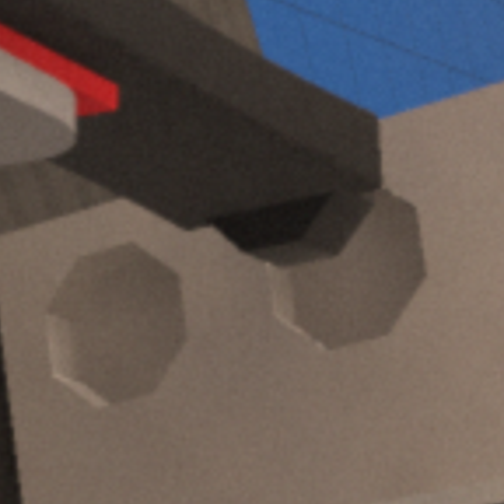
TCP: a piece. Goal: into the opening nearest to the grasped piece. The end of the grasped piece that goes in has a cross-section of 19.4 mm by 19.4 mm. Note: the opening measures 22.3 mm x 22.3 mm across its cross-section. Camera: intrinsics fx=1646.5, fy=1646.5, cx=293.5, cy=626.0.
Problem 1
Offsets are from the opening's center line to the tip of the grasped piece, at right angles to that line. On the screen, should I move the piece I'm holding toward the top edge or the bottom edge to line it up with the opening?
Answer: bottom

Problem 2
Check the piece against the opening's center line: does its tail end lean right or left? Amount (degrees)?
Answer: Left, 4.1 degrees

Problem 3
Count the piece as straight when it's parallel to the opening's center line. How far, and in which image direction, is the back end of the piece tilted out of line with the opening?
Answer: 4.1° to the left
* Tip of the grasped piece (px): x=307, y=189
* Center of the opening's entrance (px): x=344, y=262
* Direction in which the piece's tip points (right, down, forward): [0.46, 0.00, 0.89]
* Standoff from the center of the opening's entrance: 12.7 mm
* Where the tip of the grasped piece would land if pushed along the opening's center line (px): x=344, y=214
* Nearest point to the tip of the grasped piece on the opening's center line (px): x=307, y=239
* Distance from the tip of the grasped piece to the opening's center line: 6.5 mm
